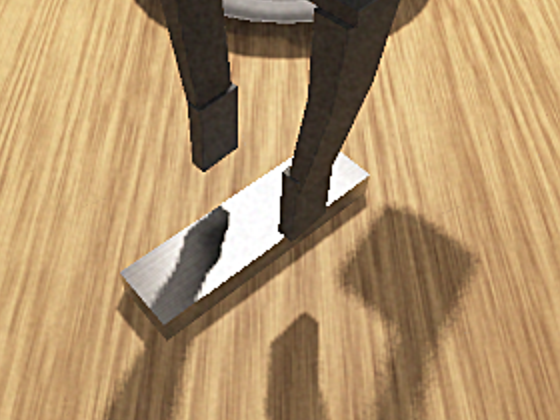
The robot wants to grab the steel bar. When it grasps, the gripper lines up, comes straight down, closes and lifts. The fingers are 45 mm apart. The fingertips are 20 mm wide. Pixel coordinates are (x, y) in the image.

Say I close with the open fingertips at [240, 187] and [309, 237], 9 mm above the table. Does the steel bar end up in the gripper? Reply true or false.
true
